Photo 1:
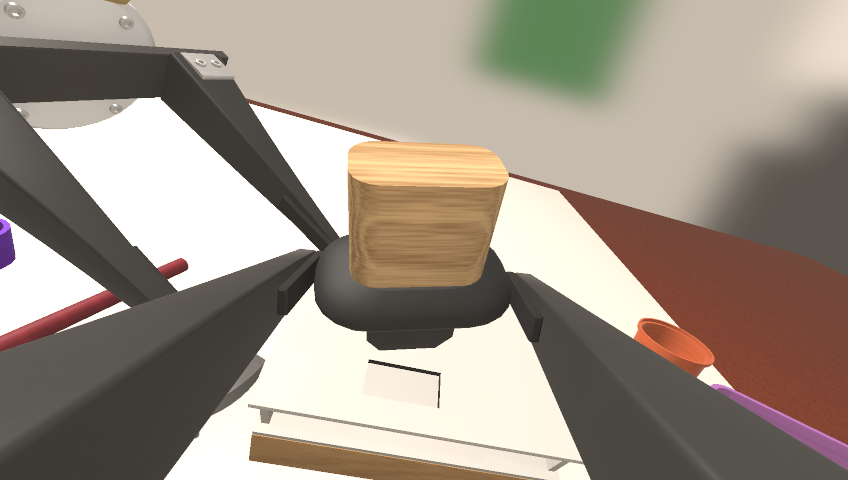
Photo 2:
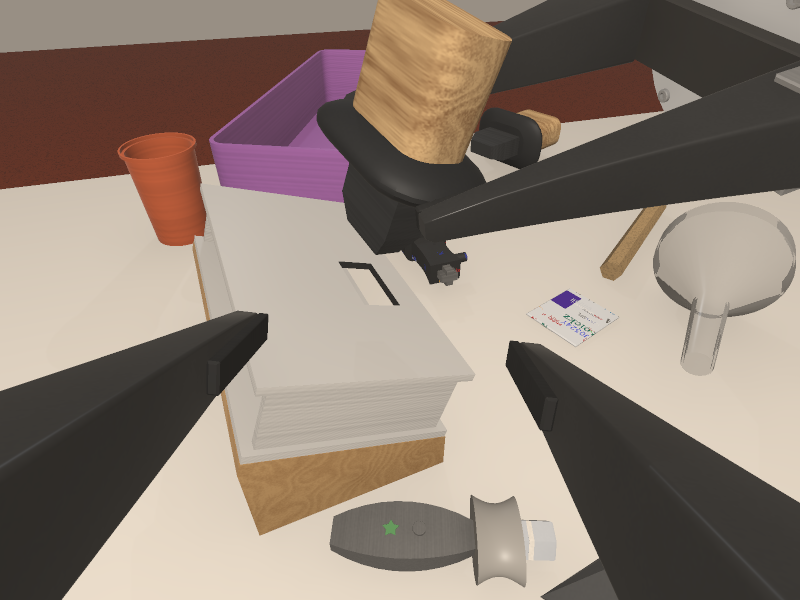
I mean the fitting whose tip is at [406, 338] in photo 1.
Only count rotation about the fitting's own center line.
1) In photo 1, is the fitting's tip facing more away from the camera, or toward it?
Away
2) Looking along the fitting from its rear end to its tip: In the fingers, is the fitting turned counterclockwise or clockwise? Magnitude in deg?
11° counterclockwise
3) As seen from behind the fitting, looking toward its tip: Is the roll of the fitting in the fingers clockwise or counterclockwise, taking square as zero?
Counterclockwise
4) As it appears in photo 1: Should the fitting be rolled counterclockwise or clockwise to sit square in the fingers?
Clockwise
